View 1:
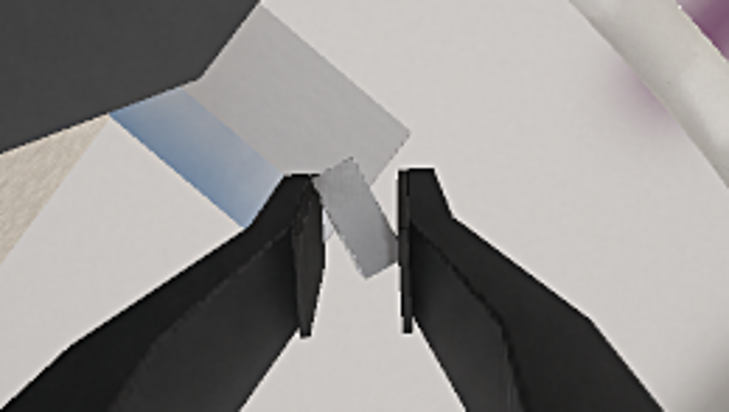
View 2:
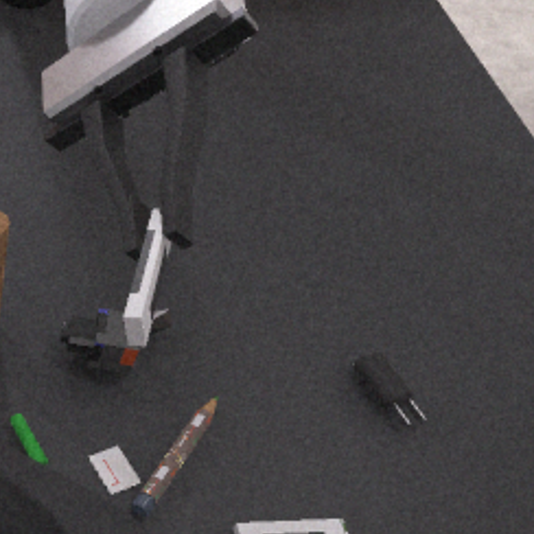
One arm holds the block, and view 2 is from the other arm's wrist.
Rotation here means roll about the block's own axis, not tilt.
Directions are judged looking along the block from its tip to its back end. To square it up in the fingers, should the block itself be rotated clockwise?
No
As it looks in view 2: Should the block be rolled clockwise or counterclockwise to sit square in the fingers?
Counterclockwise
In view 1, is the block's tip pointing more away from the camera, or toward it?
Away
